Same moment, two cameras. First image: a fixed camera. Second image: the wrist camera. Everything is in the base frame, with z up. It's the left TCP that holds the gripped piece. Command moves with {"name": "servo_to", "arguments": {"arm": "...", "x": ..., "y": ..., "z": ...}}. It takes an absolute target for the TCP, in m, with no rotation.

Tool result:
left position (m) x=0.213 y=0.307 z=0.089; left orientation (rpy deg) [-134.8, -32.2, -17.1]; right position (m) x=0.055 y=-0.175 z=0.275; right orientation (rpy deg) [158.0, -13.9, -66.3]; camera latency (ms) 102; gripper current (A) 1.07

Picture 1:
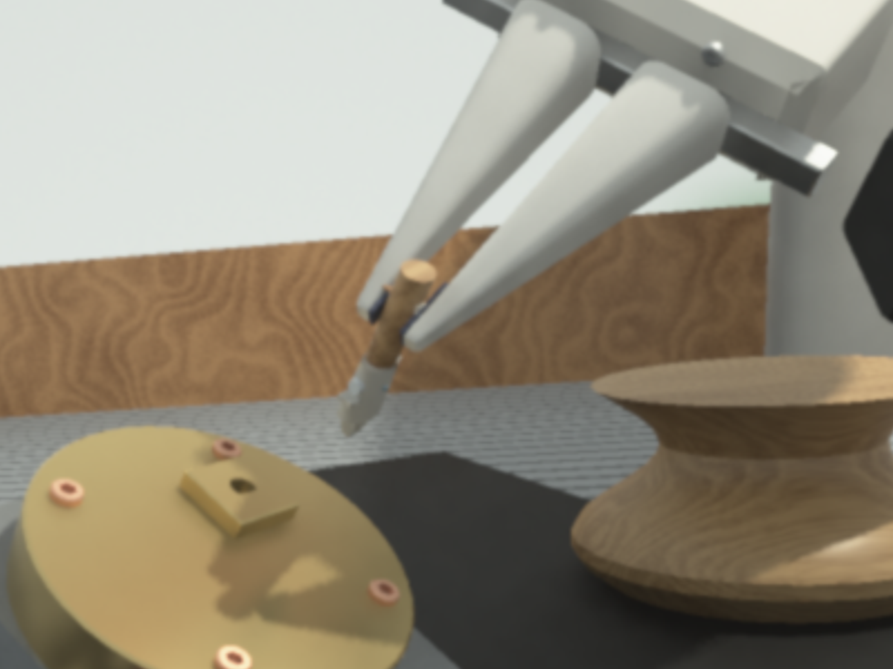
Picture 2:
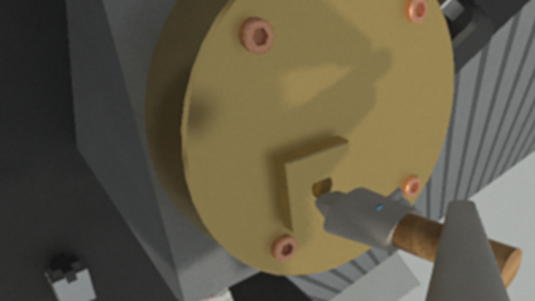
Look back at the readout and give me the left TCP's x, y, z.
x=0.213 y=0.307 z=0.089
